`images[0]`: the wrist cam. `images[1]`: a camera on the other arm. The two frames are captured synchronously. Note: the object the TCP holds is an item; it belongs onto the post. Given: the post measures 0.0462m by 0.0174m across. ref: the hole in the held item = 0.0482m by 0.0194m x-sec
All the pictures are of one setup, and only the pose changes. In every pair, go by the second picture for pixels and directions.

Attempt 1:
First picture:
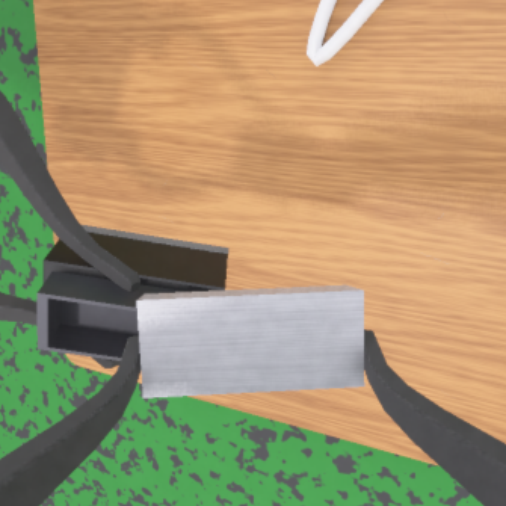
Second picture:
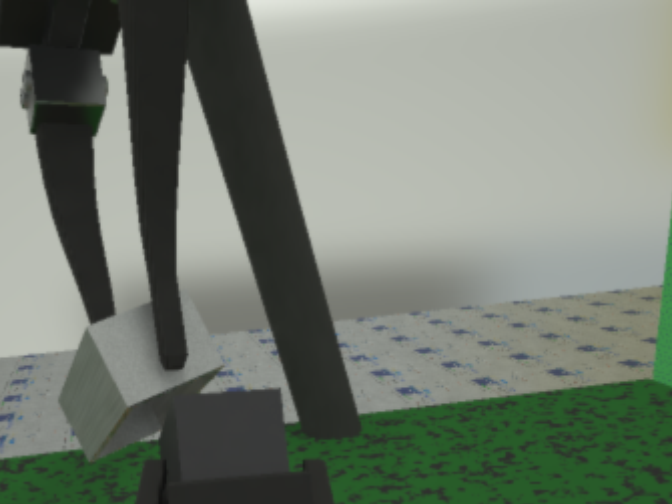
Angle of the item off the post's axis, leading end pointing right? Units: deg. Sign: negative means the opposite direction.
22

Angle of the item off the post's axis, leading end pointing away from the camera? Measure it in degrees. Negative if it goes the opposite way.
2
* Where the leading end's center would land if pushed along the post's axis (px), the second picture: (152,445)

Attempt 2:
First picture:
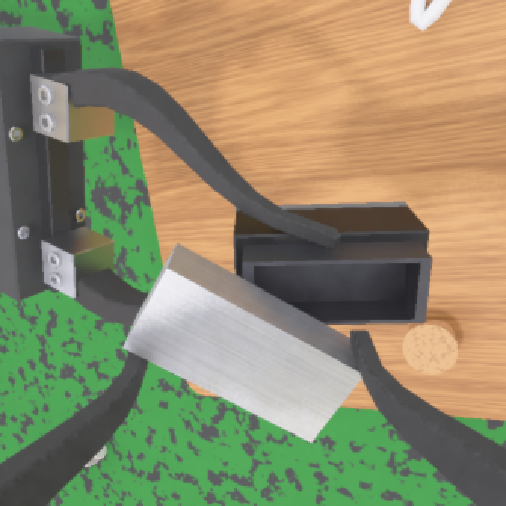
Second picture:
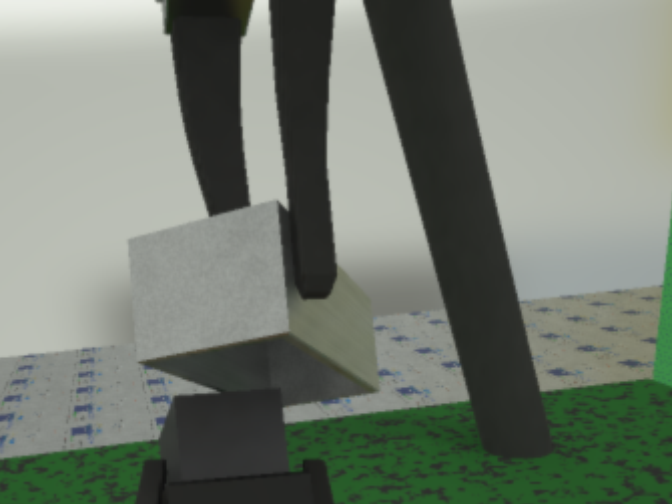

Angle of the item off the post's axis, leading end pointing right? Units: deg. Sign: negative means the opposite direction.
-1

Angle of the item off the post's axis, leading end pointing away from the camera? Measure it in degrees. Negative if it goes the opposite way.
0
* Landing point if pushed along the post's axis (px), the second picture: (277,388)
